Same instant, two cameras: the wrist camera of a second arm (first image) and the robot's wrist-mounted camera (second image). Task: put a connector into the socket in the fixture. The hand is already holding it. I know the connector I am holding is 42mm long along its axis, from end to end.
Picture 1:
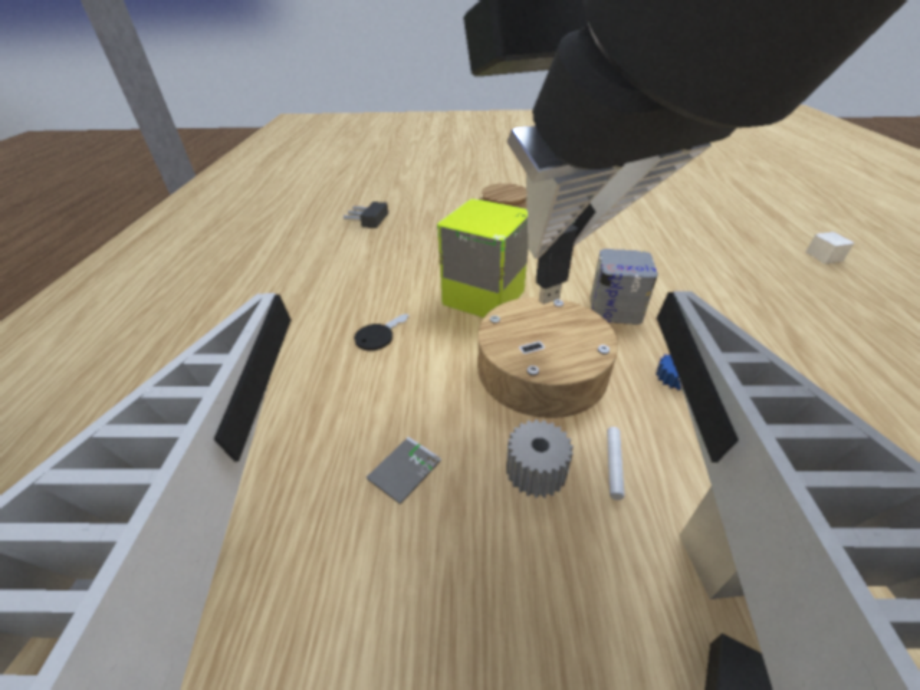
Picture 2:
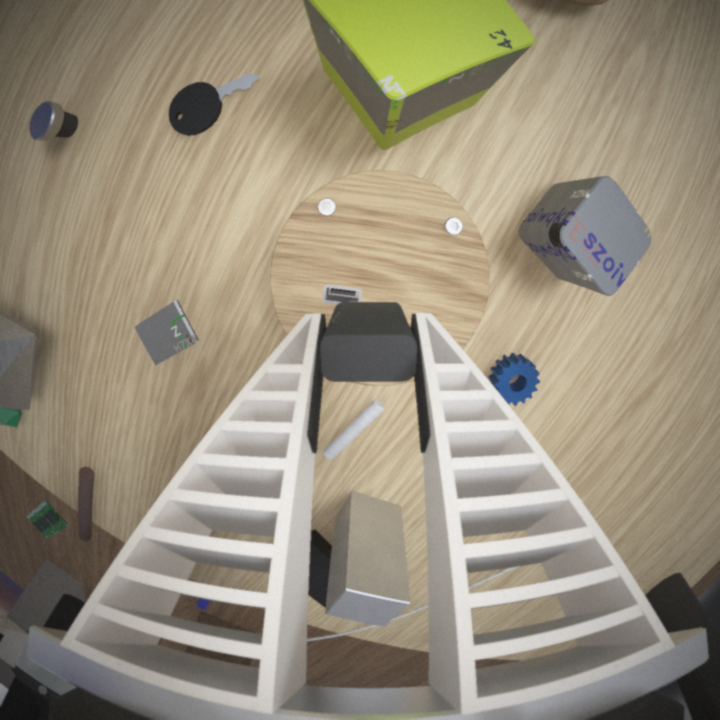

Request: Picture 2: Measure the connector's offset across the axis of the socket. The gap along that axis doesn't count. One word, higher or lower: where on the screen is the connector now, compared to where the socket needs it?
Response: higher

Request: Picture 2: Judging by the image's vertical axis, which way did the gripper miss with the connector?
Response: Up

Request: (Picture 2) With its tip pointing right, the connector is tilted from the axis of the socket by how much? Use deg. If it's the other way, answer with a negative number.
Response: 0

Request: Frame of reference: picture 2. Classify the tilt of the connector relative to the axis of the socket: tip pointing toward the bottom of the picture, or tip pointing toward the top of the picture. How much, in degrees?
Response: 0°

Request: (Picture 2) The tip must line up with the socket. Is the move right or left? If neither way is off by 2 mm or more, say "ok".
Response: Left

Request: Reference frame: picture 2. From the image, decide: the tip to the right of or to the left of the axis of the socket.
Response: Right

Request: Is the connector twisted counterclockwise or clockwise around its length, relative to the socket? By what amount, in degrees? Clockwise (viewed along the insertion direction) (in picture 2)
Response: Counterclockwise, 8°
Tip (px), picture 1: (549, 300)
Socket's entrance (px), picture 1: (532, 347)
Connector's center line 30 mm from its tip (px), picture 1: (555, 251)
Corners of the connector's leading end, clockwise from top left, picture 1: (538, 301), (555, 295), (560, 299), (543, 305)
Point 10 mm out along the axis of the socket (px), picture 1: (533, 334)
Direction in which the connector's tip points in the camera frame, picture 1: [0.02, 0.76, 0.65]
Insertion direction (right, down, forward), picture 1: [0.02, 0.76, 0.65]
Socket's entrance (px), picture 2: (342, 295)
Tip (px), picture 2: (368, 308)
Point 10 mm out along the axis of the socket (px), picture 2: (340, 300)
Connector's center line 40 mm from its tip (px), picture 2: (368, 354)
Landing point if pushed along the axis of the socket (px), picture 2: (368, 291)
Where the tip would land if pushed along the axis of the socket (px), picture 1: (543, 340)
